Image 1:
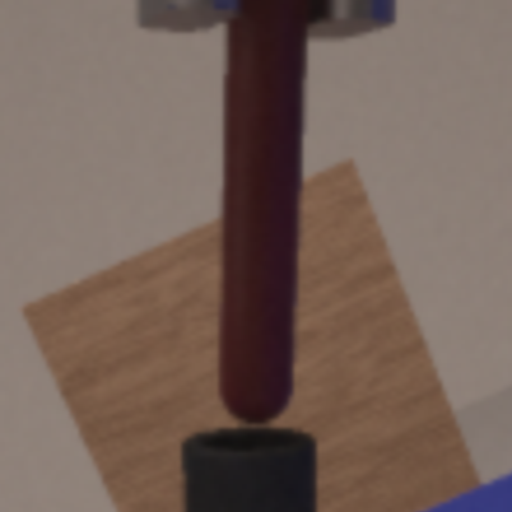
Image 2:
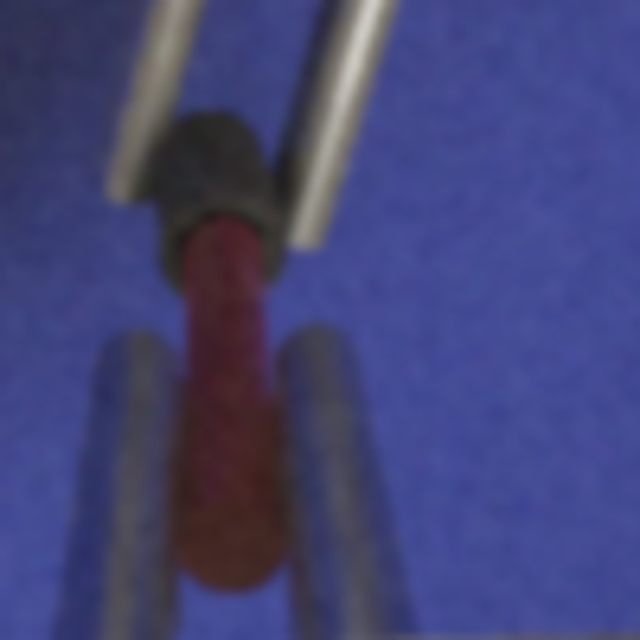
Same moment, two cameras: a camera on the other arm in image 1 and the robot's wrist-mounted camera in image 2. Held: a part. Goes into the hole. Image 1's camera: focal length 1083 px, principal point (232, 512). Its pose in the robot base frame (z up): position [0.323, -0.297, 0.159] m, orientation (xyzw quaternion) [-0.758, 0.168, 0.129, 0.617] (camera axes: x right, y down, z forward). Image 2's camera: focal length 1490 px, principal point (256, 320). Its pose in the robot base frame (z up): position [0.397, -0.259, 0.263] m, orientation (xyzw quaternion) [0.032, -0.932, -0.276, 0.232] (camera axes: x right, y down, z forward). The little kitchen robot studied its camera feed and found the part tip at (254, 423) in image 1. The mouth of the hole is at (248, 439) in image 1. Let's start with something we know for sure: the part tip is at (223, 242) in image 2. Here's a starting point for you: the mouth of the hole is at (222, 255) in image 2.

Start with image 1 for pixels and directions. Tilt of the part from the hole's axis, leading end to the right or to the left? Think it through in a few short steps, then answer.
Leading end at (254, 423)
30 mm back along its center line: (264, 104)
If it were straight, that would be at (247, 104)
The difference has a component of 16.5 px to the right
At about 10.82 px/mm, that's 16.5 / 10.82 = 1.5 mm
Its rear end leans asin(1.5 / 30) = 3° that way, so its leading end points to the left
=> left
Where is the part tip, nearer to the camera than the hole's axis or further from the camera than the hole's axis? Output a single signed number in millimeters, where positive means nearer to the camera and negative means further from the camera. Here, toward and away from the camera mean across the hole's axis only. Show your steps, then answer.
Image 1: leading end at (254, 423), hole at (248, 439)
Image 2: leading end at (223, 242), hole at (222, 255)
Let g be the gap along the axis, d the offset away from image 1's camera, and s the offset to the right in image 1
s ≈ 0.6 mm
In image 1 it looks 1.6 mm out along the axis: 0.98 g + 0.21 d = 1.6
In image 2 it looks -1.3 mm out along the axis: 0.4 g + 0.84 d - 0.36 s = -1.3
Solving: g = 2.1 mm, d = -2.3 mm
=> +2.3
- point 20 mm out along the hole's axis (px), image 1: (244, 238)
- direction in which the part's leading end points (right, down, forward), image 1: [-0.02, 0.96, 0.29]
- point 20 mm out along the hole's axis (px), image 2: (233, 340)
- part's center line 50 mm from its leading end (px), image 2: (230, 490)
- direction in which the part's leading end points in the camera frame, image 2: [-0.03, -0.41, 0.91]
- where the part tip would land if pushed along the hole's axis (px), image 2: (222, 234)
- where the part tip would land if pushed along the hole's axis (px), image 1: (255, 443)
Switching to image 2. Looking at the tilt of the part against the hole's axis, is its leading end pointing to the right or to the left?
right
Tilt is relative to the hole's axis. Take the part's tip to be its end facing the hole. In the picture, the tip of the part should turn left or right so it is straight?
left
